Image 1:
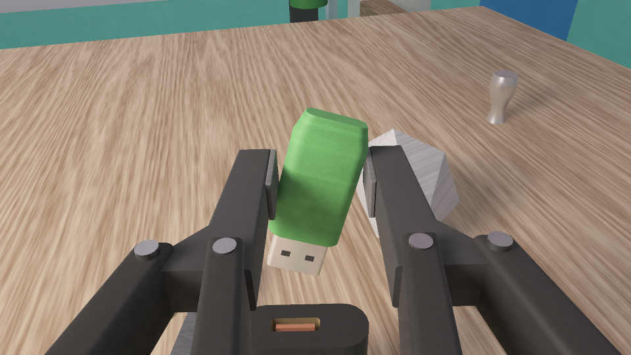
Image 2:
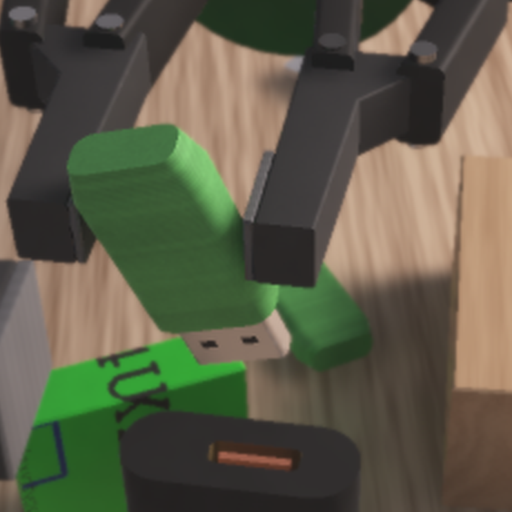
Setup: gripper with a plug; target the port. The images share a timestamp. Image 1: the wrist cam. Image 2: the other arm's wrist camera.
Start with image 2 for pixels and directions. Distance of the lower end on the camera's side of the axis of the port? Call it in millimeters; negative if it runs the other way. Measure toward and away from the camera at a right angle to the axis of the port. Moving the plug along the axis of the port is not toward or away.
0
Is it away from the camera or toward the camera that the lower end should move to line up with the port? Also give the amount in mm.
0 mm
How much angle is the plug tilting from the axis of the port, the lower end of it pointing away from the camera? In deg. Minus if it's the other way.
7
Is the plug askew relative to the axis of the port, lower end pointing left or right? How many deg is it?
19° right
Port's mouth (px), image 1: (295, 324)
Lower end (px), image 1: (293, 266)
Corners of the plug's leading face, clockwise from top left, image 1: (267, 256), (318, 267), (319, 276), (266, 265)
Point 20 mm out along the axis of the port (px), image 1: (291, 283)
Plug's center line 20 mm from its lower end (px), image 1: (310, 209)
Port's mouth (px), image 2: (254, 455)
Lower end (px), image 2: (244, 349)
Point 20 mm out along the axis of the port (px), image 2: (250, 375)
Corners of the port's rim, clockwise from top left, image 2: (212, 440), (302, 450), (297, 471), (206, 461)
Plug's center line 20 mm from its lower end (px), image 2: (198, 274)
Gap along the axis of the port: 27 mm
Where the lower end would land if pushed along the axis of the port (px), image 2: (249, 458)
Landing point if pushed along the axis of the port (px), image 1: (297, 322)
